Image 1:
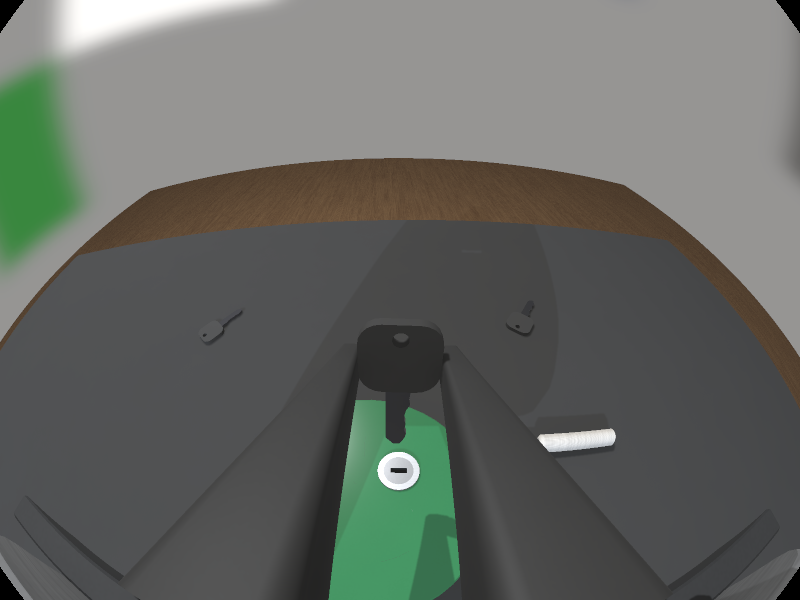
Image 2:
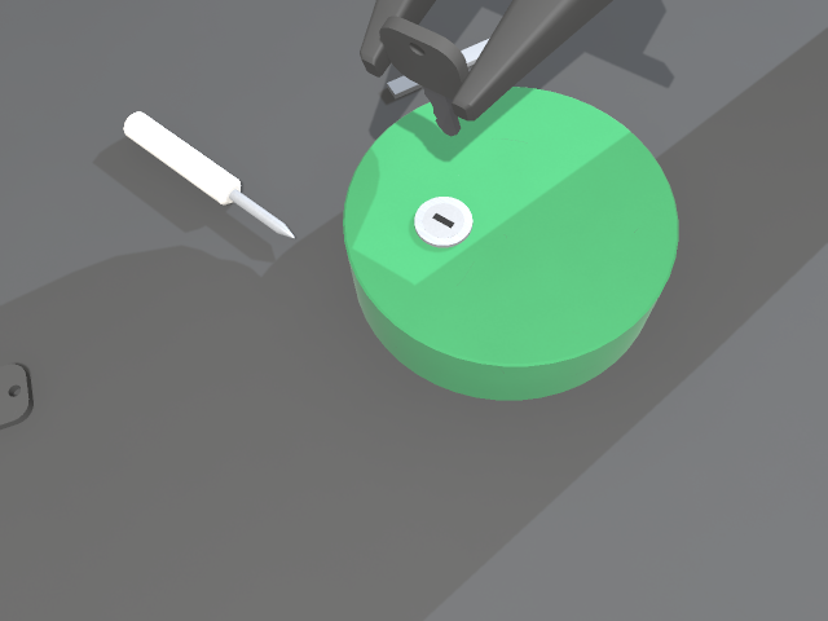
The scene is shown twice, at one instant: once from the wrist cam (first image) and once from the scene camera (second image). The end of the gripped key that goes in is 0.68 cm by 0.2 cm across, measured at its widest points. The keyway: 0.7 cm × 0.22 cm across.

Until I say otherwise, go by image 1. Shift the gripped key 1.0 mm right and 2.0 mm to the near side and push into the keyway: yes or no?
No. That move goes the wrong way. Tilt the gripped key's top 15° to the near side, pivoting on its tip. Shift the gripped key 1.0 mm right and 2.0 mm to the far side. Then guide it straight in.
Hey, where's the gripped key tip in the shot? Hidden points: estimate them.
(396, 440)
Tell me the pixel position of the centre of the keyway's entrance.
(398, 470)
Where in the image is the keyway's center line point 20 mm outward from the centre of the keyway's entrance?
(399, 455)
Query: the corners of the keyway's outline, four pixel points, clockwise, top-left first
(390, 467), (406, 468), (406, 473), (390, 472)
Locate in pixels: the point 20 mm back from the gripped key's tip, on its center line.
(398, 396)
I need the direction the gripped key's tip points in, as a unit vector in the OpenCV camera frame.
[-0.04, 0.90, 0.44]
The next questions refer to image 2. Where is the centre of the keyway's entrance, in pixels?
(443, 220)
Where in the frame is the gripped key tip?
(449, 131)
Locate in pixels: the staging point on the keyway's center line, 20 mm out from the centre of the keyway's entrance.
(442, 181)
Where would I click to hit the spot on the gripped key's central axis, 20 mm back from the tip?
(436, 91)
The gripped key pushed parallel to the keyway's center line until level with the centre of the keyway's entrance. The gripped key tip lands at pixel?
(449, 217)
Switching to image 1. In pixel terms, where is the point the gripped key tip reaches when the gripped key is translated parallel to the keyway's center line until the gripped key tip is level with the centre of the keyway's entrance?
(396, 474)
